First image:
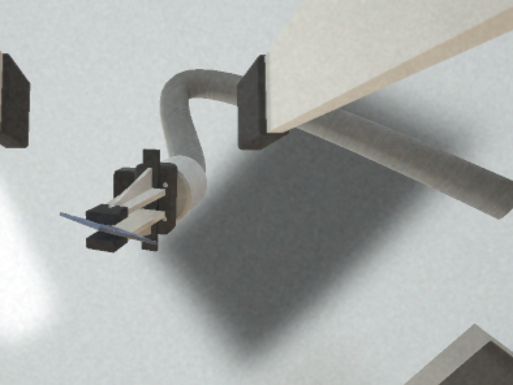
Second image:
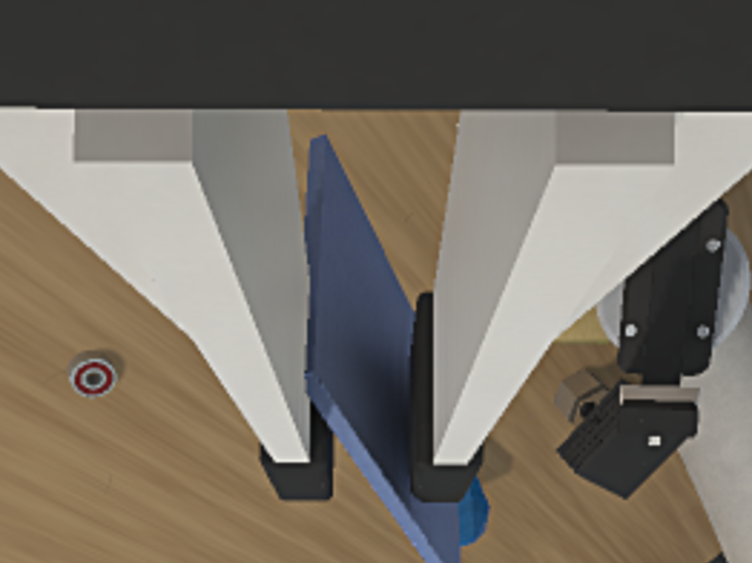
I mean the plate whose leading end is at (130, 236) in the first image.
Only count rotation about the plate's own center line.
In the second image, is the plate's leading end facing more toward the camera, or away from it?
away

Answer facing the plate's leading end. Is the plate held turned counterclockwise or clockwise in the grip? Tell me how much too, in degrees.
23 degrees clockwise

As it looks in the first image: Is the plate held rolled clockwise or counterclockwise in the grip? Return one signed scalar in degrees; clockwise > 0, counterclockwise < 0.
23

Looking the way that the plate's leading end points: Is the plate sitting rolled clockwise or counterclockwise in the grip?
counterclockwise
